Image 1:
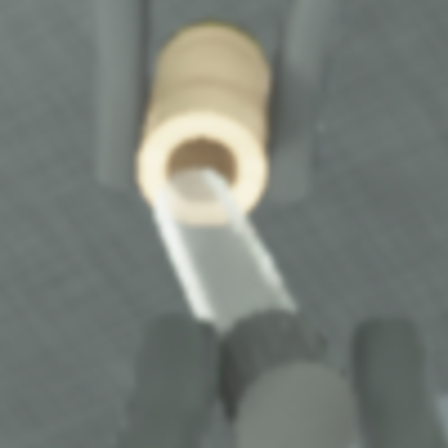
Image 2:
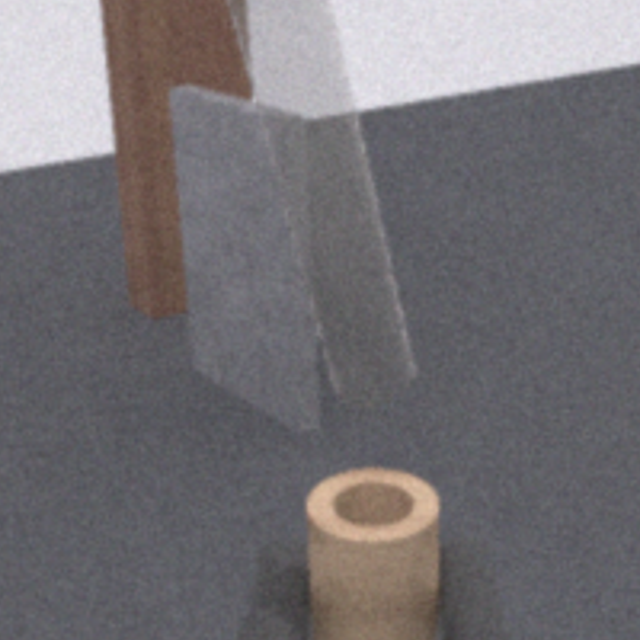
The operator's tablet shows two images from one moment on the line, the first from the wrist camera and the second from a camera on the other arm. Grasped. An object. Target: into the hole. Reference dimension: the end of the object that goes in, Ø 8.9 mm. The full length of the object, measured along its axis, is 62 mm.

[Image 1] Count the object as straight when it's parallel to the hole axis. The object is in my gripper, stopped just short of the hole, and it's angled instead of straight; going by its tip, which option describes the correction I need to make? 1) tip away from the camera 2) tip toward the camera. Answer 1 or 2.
2

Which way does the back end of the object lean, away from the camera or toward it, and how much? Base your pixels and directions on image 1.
Toward the camera, 11 degrees.

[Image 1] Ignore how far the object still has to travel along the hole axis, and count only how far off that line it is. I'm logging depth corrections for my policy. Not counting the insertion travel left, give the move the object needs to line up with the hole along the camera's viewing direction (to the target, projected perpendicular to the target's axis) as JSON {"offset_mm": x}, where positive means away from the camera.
{"offset_mm": 5.0}

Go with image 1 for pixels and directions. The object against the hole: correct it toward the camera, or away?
away

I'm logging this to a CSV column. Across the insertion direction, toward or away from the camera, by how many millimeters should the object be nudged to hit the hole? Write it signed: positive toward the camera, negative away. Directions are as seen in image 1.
-5.0

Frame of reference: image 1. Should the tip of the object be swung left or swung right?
It should be swung right.
